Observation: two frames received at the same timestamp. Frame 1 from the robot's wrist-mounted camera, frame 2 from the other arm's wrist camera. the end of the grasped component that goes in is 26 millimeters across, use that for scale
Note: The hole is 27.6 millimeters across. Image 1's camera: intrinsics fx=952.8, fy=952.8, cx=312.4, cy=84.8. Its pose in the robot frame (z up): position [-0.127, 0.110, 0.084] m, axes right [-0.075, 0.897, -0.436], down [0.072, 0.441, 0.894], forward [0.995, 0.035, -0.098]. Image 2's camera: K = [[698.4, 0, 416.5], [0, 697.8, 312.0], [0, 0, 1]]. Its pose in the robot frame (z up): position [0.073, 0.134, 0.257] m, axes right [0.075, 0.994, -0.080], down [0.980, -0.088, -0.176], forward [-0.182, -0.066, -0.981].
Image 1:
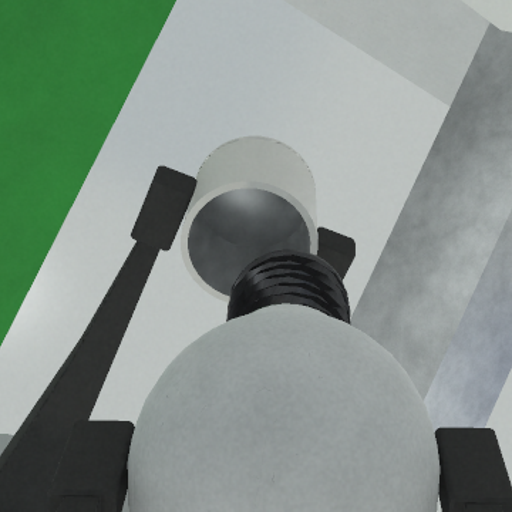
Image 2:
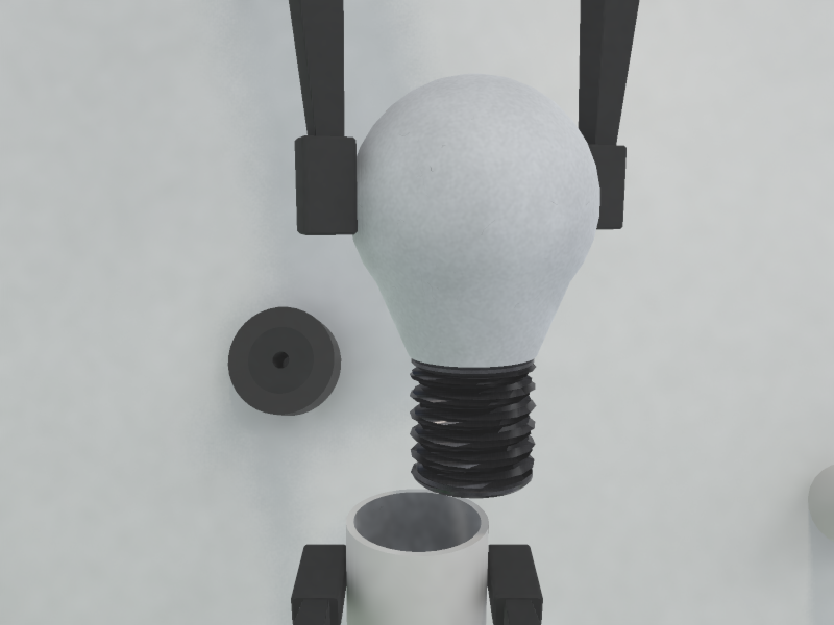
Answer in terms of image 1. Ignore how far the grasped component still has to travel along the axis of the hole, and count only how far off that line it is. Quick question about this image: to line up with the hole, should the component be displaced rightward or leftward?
It should be displaced leftward.
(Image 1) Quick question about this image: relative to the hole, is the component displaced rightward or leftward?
It's displaced rightward.
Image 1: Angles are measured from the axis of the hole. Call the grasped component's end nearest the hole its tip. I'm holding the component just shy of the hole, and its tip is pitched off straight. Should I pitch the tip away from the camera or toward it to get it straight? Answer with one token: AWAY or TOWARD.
TOWARD
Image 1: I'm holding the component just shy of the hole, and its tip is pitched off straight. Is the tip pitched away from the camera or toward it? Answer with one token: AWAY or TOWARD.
AWAY
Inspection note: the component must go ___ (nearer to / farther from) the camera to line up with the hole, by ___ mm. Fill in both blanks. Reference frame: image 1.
Nearer to, 7.0 mm
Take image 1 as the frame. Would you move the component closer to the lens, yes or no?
Yes
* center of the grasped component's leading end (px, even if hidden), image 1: [289, 301]
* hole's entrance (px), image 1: [249, 244]
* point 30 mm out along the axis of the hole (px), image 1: [241, 314]
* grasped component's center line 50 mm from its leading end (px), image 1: [284, 444]
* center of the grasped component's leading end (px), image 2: [472, 475]
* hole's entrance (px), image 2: [417, 519]
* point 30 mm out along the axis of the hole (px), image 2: [418, 385]
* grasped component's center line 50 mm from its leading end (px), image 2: [472, 234]
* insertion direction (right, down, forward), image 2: [-0.01, 0.98, 0.18]
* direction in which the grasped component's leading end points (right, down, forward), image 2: [0.01, 0.99, 0.14]
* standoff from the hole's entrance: 11.7 mm
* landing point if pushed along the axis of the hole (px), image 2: [471, 527]
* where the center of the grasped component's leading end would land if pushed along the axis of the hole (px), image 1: [289, 275]
